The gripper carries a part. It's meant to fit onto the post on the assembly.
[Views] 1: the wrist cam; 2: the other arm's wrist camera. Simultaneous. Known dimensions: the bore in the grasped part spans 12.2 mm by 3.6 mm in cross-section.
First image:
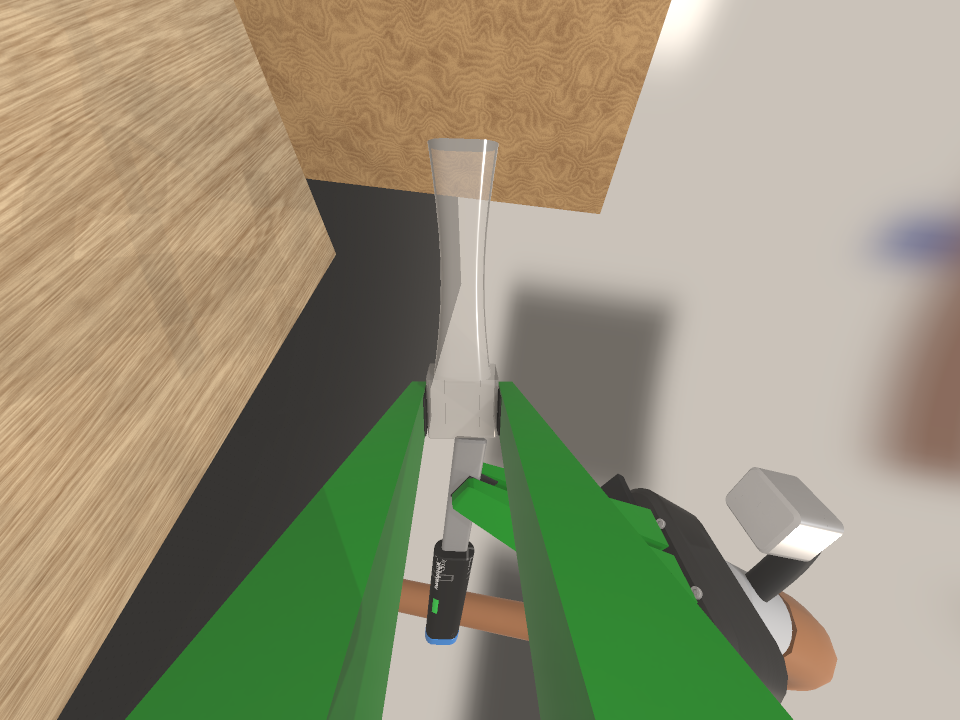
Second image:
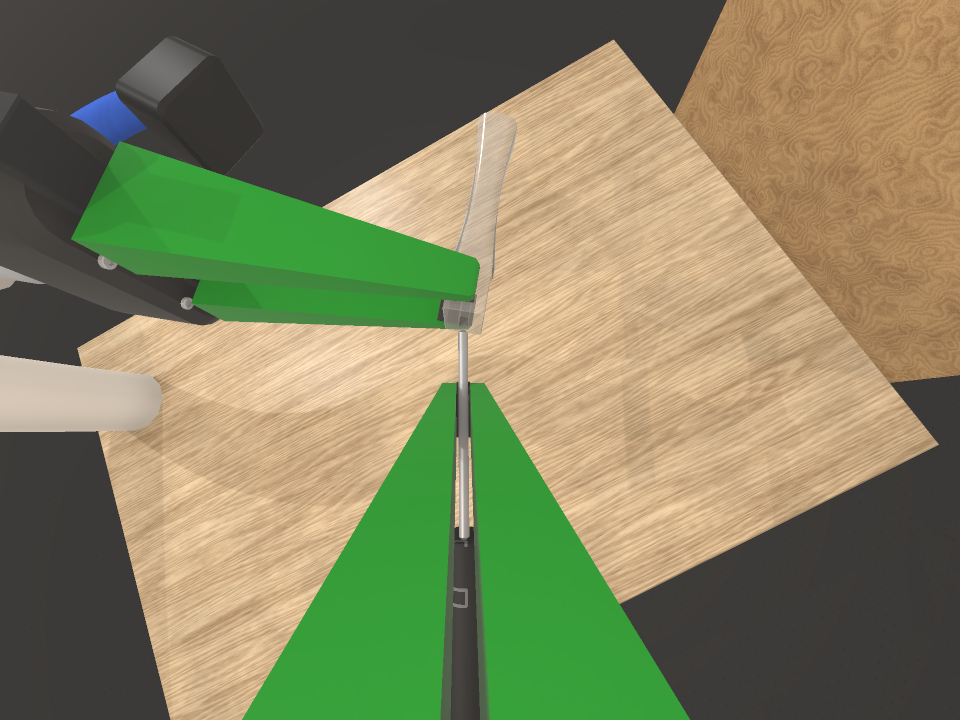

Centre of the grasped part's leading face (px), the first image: x=462, y=427
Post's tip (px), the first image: x=471, y=438
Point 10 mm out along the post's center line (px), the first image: x=474, y=417
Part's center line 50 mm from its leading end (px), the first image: x=462, y=286
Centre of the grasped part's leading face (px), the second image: x=463, y=322
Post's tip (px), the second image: x=462, y=333
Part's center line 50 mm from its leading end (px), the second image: x=483, y=208
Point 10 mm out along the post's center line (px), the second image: x=462, y=306
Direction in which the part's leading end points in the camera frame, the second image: [-0.15, 0.96, -0.24]
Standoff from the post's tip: 4.9 mm
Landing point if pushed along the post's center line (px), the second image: x=463, y=335
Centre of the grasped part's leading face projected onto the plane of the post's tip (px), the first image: x=461, y=437
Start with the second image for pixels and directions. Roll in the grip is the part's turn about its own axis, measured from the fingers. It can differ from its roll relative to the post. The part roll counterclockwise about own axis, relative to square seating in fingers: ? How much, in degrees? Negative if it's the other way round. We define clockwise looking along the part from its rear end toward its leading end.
0
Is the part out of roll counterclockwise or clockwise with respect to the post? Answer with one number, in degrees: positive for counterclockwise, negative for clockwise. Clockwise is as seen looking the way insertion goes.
0
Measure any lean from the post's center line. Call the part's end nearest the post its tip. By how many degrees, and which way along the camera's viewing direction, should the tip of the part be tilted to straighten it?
6° away from the camera
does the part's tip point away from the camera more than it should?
no
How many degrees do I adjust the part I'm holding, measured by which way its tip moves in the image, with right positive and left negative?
10°
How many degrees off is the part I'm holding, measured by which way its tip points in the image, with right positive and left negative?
-10°
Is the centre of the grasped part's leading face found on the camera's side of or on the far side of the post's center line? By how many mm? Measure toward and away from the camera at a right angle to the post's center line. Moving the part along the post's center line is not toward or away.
Far side, 3.8 mm
